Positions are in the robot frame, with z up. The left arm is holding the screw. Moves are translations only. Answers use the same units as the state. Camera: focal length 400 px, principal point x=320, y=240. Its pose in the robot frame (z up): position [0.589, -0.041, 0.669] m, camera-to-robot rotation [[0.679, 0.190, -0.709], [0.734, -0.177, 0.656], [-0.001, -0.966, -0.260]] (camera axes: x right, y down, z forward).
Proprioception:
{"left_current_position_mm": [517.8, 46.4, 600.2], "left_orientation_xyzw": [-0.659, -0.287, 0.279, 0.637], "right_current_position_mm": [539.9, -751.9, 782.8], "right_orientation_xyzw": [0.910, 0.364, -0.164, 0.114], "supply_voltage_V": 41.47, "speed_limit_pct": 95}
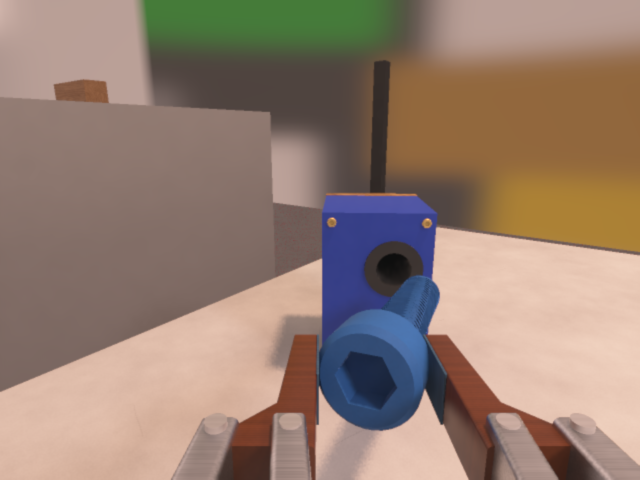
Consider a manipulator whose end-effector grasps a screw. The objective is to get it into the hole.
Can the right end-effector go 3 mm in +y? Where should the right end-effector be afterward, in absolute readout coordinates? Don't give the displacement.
[539.9, -748.9, 782.8]
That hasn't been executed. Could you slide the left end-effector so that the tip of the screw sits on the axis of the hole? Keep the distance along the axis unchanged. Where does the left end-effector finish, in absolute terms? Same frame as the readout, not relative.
[510.4, 39.3, 603.0]
